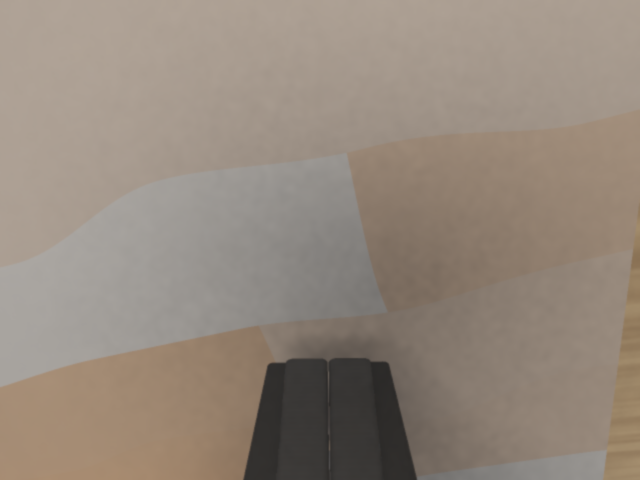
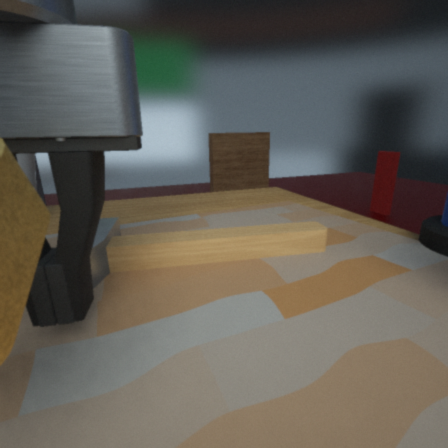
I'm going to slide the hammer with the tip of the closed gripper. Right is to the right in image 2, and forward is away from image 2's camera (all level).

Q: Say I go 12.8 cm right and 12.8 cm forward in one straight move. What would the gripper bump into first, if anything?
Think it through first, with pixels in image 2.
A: Path of the gripper's tip: (65, 311) to (266, 230)
Height above the table: 1.4 cm to 1.4 cm
After 10.5 cm, a finger hits the hammer at (198, 247).
Answer: The hammer
